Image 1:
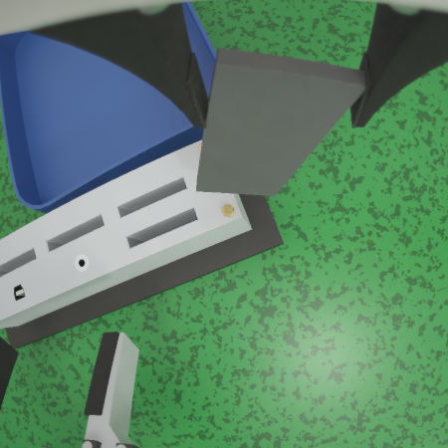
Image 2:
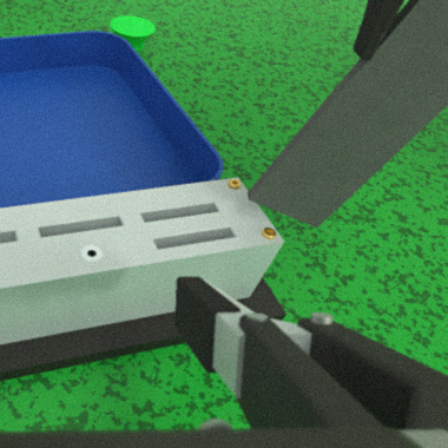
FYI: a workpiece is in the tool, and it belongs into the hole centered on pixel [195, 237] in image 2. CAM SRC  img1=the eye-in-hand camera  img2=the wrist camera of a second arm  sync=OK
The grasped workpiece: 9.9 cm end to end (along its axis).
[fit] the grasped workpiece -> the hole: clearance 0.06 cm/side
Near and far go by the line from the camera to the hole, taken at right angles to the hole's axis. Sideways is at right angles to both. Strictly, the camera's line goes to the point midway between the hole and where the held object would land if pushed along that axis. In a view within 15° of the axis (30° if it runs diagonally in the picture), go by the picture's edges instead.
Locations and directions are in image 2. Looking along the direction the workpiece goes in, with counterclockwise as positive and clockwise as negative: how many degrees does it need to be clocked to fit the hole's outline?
22°
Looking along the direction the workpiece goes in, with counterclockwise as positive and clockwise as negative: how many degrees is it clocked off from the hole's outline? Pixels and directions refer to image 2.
-22°
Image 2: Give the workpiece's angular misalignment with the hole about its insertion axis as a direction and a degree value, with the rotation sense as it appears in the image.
clockwise 22 deg
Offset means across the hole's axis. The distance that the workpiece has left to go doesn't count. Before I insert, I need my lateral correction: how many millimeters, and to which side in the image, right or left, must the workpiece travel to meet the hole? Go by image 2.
29.8 mm, left
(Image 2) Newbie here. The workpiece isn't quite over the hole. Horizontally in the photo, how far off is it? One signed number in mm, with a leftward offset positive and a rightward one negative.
-29.8 mm
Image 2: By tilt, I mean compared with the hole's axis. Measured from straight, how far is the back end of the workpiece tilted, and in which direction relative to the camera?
11°, away from the camera
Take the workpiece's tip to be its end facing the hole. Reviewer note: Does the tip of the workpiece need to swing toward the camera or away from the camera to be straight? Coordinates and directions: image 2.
The tip needs to swing 11° away from the camera.
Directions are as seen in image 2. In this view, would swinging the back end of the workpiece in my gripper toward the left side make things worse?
No
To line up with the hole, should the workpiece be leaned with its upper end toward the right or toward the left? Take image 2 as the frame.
Its upper end should be leaned toward the left.
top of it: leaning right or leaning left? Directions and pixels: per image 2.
right
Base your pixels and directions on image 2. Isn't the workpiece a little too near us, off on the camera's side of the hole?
No
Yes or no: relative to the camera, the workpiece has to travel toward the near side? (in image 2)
Yes
